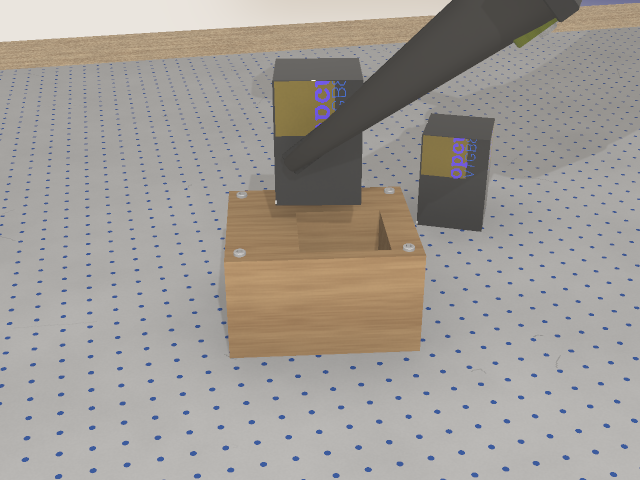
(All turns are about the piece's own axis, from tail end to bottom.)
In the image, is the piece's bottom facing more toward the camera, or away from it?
Away
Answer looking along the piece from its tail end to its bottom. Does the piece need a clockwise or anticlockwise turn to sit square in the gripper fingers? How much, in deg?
Clockwise, 20°
